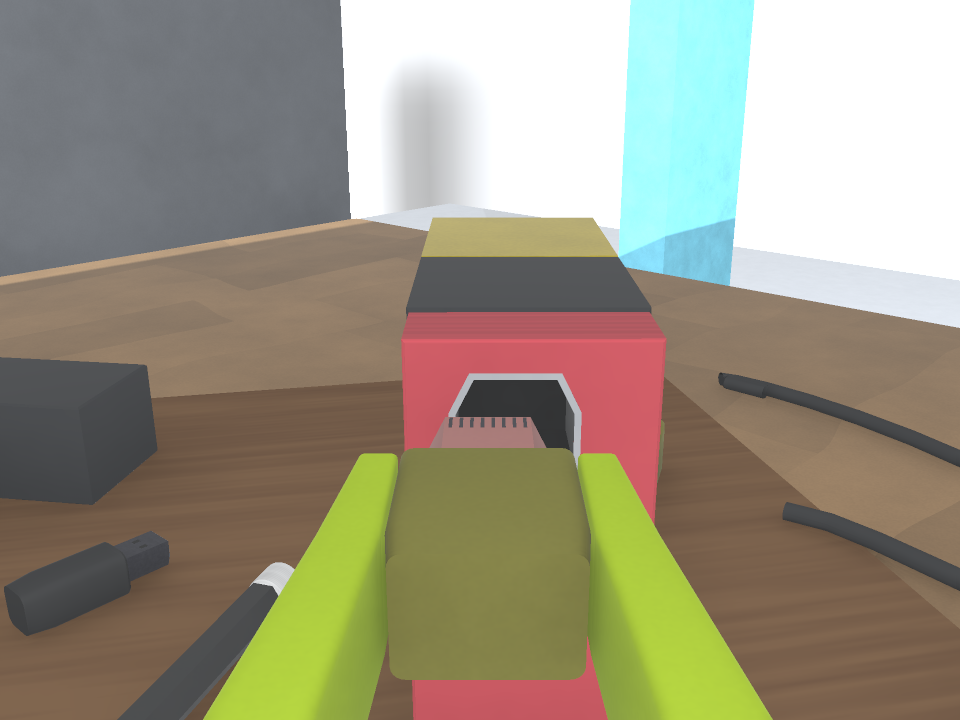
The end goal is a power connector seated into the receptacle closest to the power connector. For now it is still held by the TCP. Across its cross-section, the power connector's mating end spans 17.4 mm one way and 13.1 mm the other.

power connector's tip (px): x=487, y=458
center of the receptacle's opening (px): x=515, y=422
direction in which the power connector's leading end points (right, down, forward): [0.00, -0.32, 0.95]
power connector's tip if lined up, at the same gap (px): x=517, y=445
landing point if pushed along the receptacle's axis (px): x=487, y=435
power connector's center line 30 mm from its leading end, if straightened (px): x=489, y=569
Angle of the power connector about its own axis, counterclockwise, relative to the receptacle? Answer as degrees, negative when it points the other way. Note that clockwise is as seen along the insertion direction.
0
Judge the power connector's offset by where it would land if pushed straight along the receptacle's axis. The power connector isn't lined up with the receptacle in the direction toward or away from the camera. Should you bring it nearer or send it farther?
Nearer
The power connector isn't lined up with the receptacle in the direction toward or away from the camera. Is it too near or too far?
Too far
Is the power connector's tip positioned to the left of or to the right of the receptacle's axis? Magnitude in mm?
left, 4.3 mm
